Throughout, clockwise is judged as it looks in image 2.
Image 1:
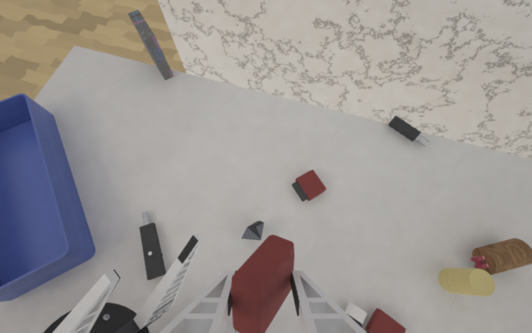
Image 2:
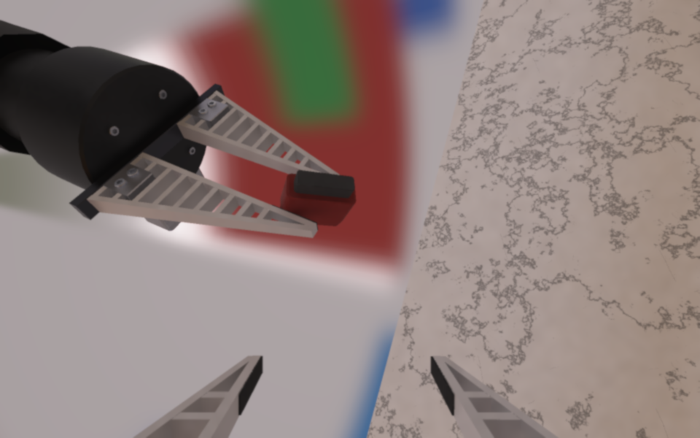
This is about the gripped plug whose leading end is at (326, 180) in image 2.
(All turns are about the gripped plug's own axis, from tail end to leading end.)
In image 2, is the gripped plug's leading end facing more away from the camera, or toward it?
toward

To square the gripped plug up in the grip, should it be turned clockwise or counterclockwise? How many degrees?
clockwise, 31°

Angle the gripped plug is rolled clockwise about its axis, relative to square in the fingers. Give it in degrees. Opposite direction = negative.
-31

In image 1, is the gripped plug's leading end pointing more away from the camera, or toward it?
away
